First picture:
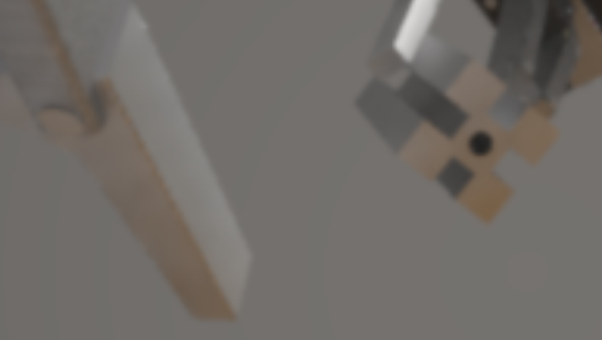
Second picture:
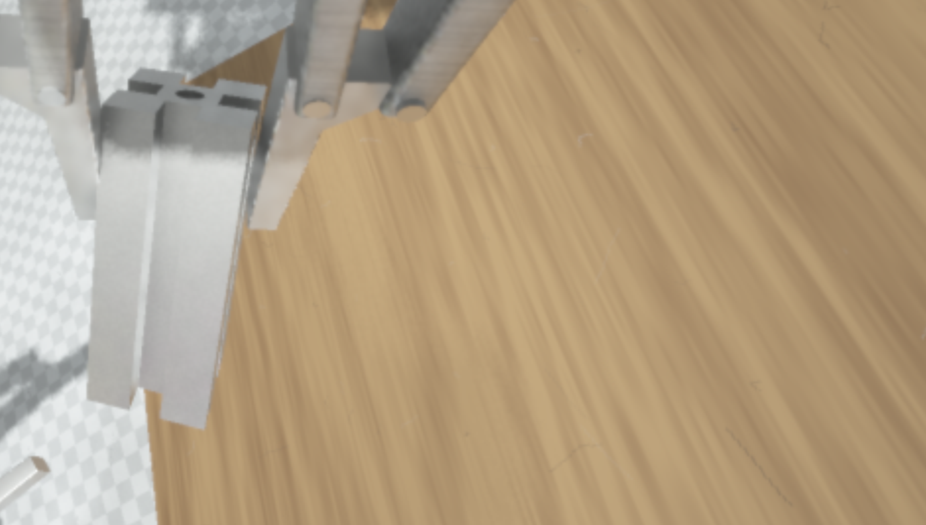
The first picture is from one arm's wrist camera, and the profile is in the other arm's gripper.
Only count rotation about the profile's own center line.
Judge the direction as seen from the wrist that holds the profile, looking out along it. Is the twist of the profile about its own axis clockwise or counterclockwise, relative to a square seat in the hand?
clockwise
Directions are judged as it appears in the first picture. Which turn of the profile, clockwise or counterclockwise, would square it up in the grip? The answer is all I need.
clockwise
